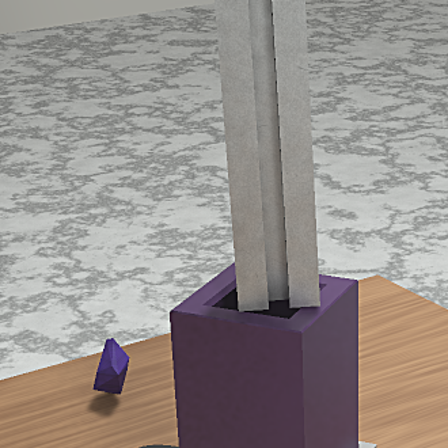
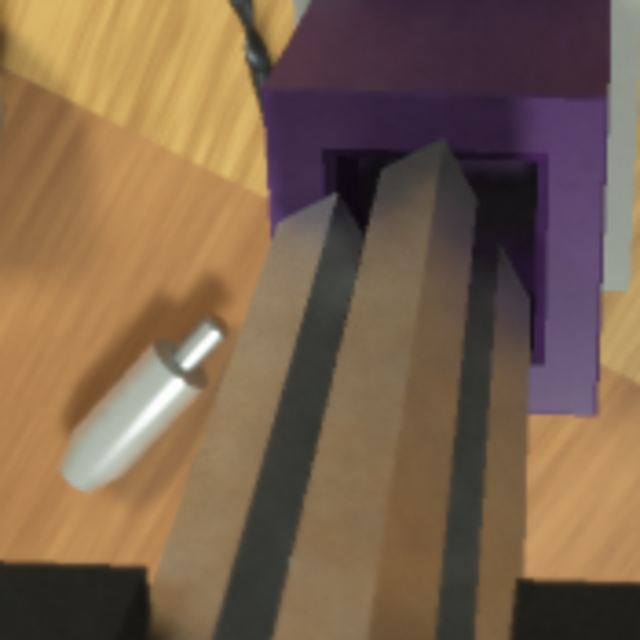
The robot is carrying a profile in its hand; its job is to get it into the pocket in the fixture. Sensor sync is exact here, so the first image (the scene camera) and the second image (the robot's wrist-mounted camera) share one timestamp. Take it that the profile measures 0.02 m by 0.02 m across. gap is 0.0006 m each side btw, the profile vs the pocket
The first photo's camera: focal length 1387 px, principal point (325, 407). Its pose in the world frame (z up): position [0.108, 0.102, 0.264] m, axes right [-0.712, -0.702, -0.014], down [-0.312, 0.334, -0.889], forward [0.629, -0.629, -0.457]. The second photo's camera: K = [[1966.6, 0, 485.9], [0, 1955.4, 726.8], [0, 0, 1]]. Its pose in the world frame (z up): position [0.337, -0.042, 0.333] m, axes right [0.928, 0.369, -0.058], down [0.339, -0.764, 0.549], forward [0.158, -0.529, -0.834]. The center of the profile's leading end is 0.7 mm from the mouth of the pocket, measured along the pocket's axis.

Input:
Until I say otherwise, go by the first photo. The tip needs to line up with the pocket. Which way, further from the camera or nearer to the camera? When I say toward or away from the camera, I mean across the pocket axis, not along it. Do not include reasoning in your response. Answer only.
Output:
Further

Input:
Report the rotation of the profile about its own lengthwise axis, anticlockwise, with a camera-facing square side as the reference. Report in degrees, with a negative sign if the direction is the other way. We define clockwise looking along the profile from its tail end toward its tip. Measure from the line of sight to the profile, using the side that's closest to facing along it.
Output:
1

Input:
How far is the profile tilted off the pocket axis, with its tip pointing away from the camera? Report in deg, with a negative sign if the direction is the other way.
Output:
-1

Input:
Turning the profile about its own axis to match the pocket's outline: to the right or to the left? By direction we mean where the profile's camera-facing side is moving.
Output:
Left

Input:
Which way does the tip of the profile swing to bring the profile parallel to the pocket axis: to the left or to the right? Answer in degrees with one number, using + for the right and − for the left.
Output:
-2
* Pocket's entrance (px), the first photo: (265, 294)
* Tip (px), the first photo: (277, 293)
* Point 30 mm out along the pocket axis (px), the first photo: (261, 179)
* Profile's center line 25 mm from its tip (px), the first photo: (271, 197)
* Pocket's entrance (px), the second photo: (436, 260)
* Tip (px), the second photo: (405, 262)
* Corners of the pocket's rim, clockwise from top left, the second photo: (334, 160), (537, 164), (533, 355), (341, 350)
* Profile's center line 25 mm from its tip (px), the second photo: (389, 352)
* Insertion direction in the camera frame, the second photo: [0.06, -0.55, 0.83]
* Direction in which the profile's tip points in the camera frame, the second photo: [0.03, -0.55, 0.84]
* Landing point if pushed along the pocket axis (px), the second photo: (406, 259)
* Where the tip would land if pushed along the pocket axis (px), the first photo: (277, 296)
